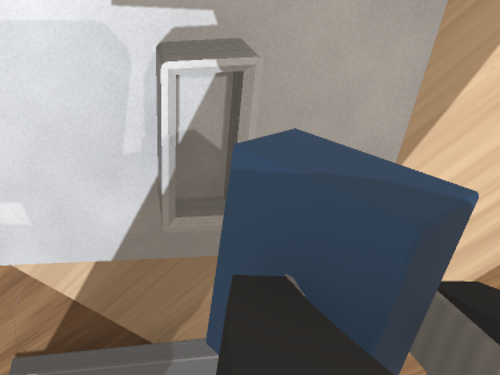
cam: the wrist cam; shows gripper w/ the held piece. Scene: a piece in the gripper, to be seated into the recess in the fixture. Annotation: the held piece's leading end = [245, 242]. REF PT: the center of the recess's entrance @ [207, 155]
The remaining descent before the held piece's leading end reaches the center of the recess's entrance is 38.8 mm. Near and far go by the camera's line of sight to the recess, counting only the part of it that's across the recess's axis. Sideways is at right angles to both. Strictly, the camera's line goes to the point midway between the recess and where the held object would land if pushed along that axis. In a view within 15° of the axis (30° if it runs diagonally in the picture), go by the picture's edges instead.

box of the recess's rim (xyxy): [175, 73, 246, 221]
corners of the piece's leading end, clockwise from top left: [233, 145], [290, 130], [253, 312], [206, 338]
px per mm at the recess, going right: 4.1
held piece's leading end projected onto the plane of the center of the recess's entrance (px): [207, 140]
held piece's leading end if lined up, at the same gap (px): [244, 261]
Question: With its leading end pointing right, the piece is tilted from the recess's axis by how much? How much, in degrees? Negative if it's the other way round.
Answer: -31
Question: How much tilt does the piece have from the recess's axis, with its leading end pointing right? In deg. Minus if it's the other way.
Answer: -31
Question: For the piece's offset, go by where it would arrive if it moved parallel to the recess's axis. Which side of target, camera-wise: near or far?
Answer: Near.
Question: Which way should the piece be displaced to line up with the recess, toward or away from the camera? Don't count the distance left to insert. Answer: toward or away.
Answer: away
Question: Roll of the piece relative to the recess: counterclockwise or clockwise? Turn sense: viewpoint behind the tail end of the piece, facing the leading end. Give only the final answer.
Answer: clockwise
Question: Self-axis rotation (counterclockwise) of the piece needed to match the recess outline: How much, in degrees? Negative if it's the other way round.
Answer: 6
